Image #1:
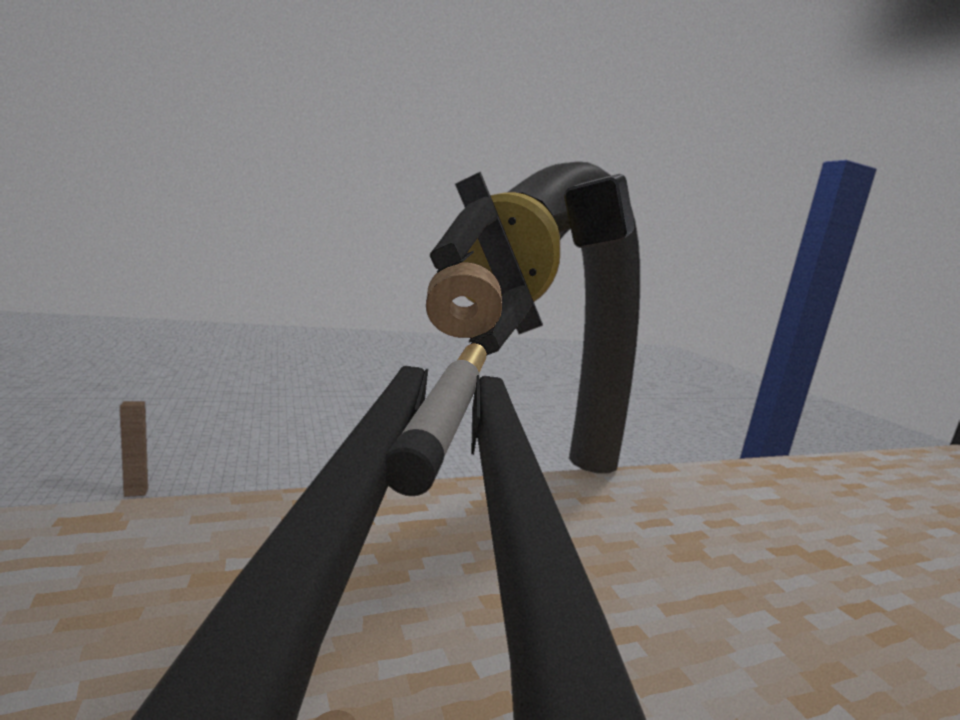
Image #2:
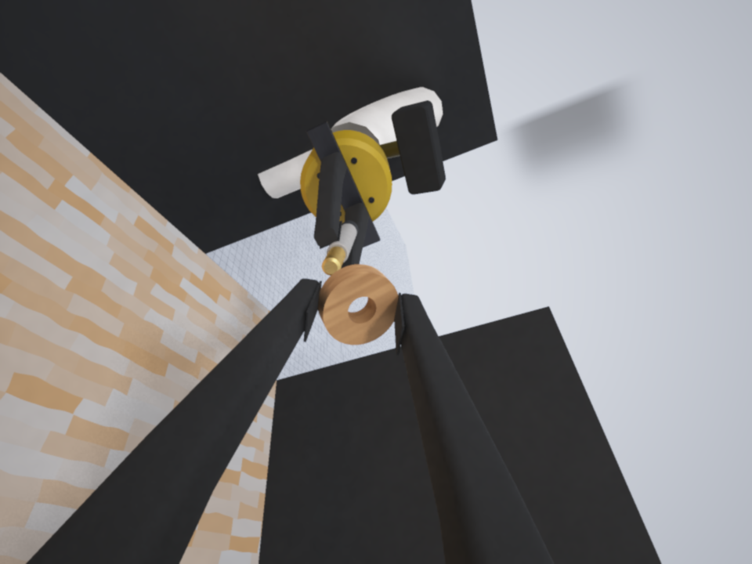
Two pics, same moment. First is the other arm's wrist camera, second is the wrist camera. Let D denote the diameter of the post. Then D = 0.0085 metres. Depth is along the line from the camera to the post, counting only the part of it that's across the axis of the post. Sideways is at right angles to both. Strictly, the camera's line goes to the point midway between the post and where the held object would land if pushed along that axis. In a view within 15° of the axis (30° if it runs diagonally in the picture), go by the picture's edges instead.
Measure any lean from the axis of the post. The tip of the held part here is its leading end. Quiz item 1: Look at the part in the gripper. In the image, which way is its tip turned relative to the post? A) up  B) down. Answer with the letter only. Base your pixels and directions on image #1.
B
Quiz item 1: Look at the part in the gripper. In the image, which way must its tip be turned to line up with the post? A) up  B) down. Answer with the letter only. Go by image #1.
A
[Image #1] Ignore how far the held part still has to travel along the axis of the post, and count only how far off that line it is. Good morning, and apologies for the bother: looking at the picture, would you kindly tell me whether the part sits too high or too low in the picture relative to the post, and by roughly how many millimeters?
Too high, by 10.9 mm
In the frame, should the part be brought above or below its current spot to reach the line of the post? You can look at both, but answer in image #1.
Below
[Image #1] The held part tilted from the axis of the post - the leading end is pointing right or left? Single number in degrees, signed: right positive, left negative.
10
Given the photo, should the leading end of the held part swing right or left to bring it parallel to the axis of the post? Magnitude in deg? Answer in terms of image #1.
Left, 10°
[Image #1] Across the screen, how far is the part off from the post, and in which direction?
8.6 mm to the left
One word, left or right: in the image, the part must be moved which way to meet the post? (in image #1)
right
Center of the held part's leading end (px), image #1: [463, 308]
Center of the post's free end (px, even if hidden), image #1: [475, 354]
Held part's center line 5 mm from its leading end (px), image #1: [464, 301]
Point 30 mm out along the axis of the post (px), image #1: [488, 331]
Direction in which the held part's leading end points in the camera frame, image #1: [0.01, 0.64, -0.77]
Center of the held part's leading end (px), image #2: [354, 299]
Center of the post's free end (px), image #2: [330, 267]
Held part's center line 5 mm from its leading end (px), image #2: [358, 305]
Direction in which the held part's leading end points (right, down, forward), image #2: [-0.35, -0.39, 0.85]
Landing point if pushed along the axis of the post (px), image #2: [359, 279]
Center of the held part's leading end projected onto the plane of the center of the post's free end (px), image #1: [450, 323]
